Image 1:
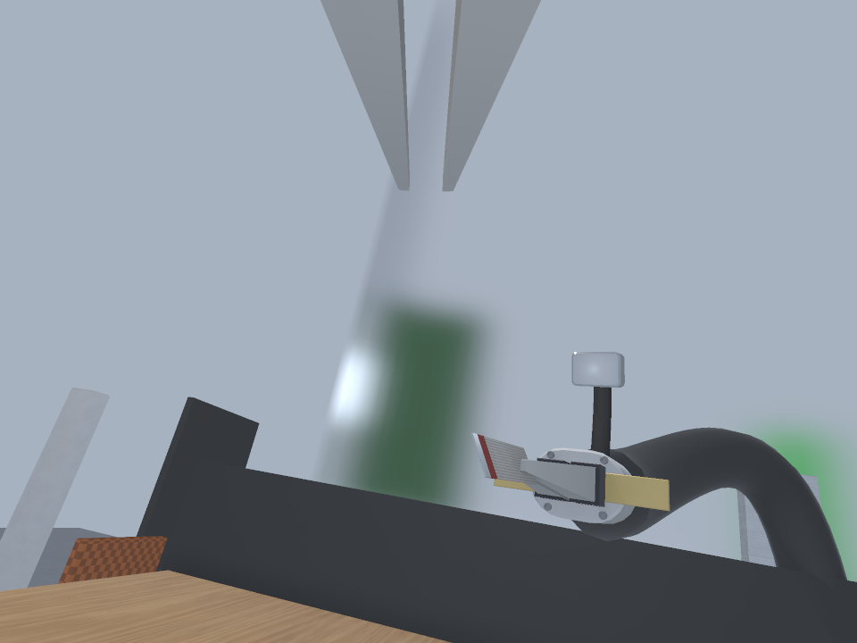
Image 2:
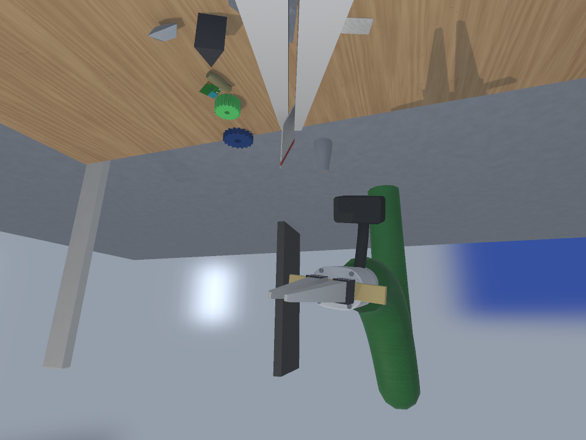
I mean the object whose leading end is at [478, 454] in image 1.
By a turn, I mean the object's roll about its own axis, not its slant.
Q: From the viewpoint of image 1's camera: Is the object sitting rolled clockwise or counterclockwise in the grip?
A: Counterclockwise
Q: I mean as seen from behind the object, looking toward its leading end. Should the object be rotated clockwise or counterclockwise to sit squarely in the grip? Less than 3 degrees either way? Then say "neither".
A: Counterclockwise
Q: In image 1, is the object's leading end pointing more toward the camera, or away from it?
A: Toward
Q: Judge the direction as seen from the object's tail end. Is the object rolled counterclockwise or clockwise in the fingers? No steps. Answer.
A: Clockwise
